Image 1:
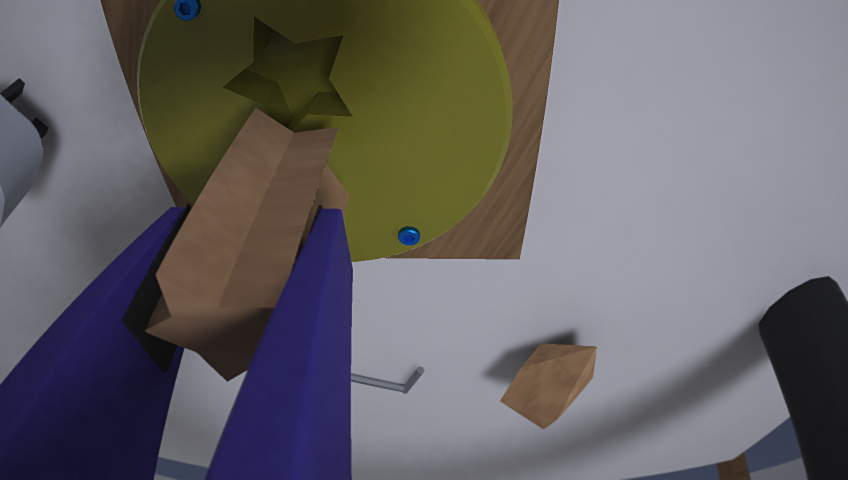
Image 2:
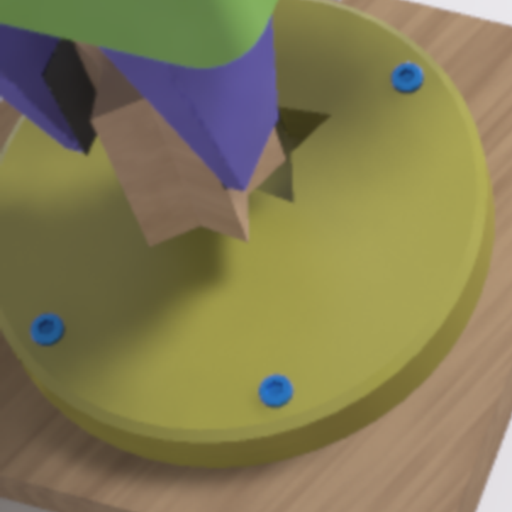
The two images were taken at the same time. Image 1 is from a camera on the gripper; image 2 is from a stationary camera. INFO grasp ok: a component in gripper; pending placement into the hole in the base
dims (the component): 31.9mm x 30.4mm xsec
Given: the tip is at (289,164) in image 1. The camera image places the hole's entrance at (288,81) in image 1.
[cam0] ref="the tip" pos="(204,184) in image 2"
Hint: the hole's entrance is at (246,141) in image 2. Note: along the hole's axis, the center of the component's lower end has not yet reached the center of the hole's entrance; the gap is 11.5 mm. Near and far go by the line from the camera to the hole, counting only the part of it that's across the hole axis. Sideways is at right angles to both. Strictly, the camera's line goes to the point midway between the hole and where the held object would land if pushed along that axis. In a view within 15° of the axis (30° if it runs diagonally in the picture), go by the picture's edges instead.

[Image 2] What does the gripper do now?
Shift the component 11.0 mm right and 12.8 mm farther from the camera. Then guide it straight in.
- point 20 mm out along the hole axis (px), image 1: (262,122)
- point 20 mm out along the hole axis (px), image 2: (226,93)
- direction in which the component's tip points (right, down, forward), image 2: [0.04, 0.51, 0.86]
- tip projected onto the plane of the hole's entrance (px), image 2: (216,211)
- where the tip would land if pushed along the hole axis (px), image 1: (301,139)
